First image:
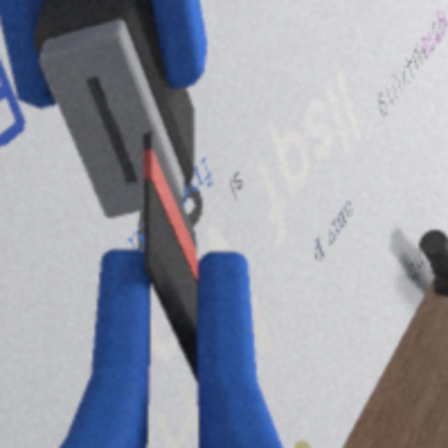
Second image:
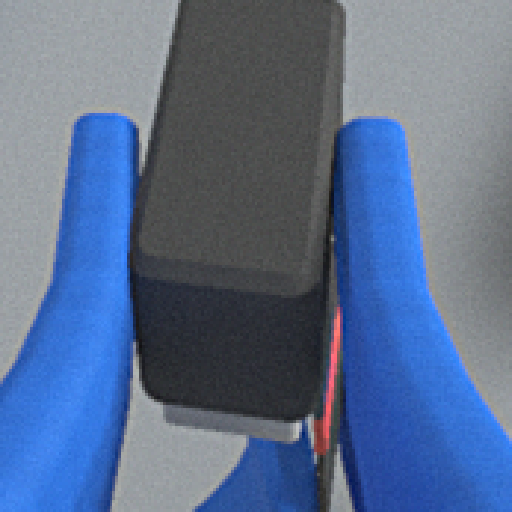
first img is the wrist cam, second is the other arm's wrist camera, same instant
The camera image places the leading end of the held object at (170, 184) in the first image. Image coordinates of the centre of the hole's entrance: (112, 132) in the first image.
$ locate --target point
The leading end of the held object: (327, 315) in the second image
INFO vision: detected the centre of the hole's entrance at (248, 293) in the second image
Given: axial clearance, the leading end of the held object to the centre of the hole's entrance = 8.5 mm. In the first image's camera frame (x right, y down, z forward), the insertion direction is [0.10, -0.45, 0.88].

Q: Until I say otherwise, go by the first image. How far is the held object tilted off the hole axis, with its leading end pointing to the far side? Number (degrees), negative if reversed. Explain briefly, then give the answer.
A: If it were straight, the held object would be seen about 35° from end-on
It's seen about 34° from end-on
Its back end leans 35 - 34 = 1° to the near side, so its leading end points to the far side
Final answer: 1

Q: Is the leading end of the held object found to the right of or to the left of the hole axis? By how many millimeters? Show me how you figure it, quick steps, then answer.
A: Leading end at (170, 184), hole at (112, 132)
Gap along the axis ≈ 8.5 mm
Pushed straight in, it lands at (171, 147)
Its miss has a component of 59.8 px right
Scale that way ≈ 7.7 px/mm
Offset = 59.8 / 7.7 = 7.8 mm
Final answer: 7.8 mm right

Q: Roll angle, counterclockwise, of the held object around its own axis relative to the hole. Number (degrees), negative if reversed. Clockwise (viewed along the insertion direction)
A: 2

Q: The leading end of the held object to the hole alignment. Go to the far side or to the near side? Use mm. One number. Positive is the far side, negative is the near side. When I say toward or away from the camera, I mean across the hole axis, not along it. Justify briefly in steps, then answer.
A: The first image: leading end at (170, 184), hole at (112, 132)
The second image: leading end at (327, 315), hole at (248, 293)
Let g be the gap along the axis, d the offset away from the first image's camera, and s the offset to the right in the first image
s ≈ 7.8 mm
In the first image it looks 5.5 mm out along the axis: 0.53 g + 0.84 d - 0.04 s = 5.5
In the second image it looks 1.9 mm out along the axis: 0.55 g - 0.81 d - 0.2 s = 1.9
Solving: g = 8.5 mm, d = 1.5 mm
Final answer: -1.5

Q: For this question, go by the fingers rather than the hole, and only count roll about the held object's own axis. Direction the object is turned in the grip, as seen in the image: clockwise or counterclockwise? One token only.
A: counterclockwise

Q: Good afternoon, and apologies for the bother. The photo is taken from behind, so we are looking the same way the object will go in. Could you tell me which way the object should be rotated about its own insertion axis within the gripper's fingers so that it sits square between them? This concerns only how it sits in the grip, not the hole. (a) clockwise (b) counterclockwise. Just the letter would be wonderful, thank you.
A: a

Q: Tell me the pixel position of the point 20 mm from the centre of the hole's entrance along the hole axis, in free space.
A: (101, 225)

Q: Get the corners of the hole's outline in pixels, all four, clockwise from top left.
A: (85, 81), (96, 77), (139, 182), (127, 185)

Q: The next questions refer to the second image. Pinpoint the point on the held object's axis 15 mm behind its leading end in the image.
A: (330, 402)

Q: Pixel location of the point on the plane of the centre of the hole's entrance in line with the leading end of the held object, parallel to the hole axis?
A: (328, 260)

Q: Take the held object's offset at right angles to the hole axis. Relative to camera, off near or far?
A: Far

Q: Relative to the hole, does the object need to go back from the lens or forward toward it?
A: Forward toward the lens, 3.6 mm.

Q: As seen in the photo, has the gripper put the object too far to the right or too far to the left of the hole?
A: It has put it too far to the right.

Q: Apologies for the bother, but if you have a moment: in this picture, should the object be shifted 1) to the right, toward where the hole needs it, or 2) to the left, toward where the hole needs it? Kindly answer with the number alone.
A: 2
